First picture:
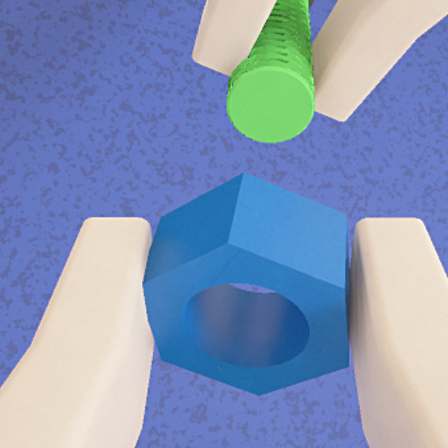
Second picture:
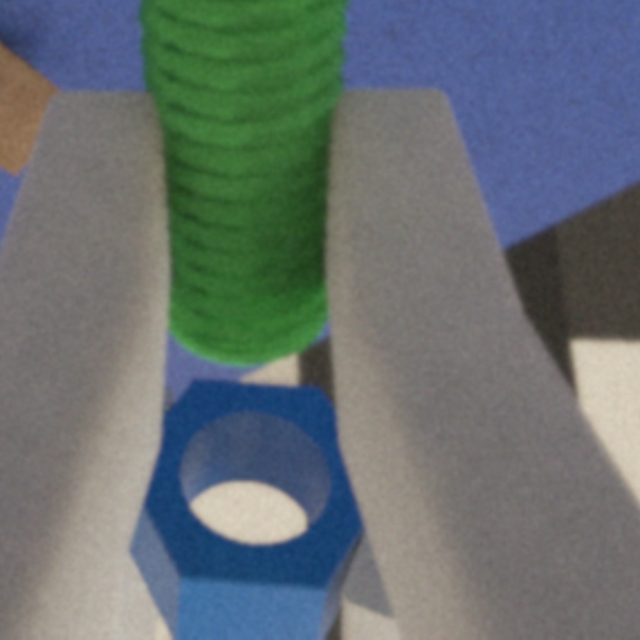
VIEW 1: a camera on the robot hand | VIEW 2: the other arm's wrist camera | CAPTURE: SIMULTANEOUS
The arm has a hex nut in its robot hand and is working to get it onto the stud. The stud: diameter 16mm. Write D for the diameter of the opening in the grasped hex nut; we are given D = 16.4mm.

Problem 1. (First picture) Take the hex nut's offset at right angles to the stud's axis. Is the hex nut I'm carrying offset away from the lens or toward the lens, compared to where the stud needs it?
It's offset away from the lens.
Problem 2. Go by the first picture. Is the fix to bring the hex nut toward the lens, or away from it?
Toward the lens, 5.1 mm.
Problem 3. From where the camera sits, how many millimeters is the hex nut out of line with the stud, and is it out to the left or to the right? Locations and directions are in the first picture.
1.1 mm, to the left
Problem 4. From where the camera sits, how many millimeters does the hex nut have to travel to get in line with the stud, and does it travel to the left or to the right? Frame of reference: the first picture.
1.1 mm, to the right
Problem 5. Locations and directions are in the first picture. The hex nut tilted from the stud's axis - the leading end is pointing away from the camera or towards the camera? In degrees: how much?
0°
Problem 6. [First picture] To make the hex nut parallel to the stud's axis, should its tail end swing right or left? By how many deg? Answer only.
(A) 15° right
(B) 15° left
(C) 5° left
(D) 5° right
D
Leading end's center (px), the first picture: (257,253)
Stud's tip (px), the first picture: (270,107)
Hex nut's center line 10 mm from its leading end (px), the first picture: (248,306)
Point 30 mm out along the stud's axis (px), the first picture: (266,222)
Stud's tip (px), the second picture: (244,304)
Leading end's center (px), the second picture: (255,474)
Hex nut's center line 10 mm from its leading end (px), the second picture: (248,526)
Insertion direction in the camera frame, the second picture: [-0.03, -0.83, -0.56]
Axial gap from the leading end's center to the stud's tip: 31.1 mm
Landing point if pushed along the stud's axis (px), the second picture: (255,265)
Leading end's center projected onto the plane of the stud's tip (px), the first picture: (263,132)
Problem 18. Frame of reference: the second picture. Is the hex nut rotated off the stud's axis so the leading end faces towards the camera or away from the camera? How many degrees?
2° towards
